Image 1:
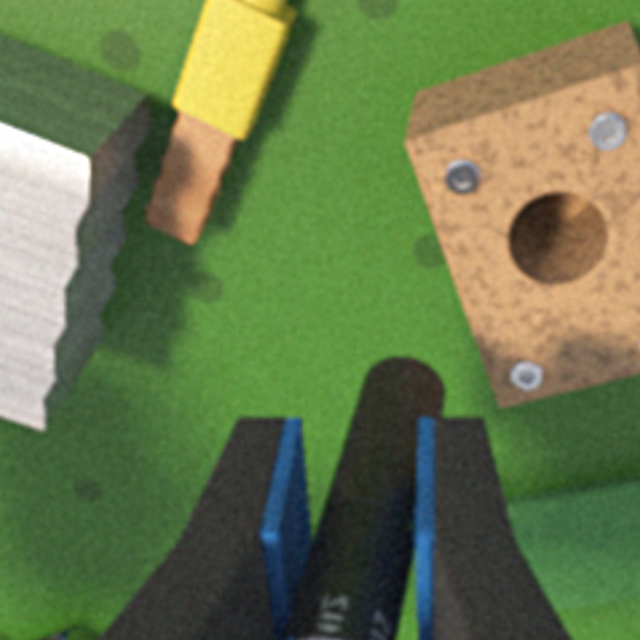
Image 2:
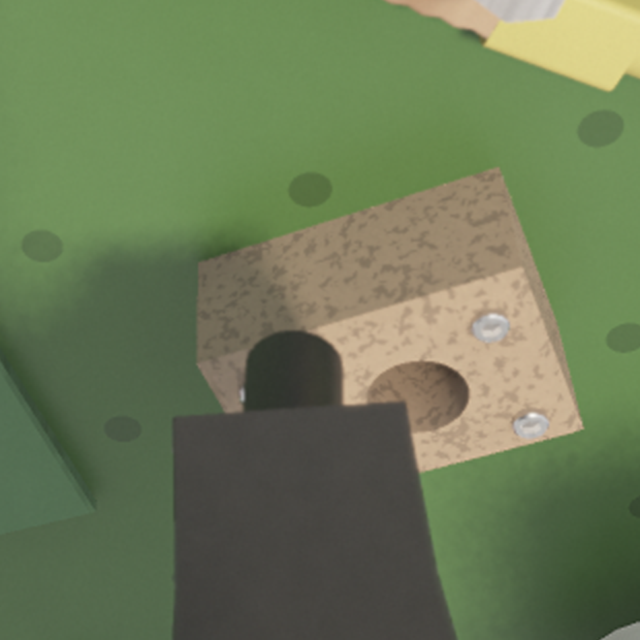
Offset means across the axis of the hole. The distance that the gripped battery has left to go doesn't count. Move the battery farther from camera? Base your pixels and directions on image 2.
Yes
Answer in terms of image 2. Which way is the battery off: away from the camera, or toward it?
toward
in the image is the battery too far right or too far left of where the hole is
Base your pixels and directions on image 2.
too far left
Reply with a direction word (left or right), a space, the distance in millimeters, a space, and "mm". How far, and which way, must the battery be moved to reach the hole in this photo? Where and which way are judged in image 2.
right 13 mm
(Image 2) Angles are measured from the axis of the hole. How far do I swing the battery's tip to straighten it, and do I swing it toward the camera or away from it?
4°, toward the camera
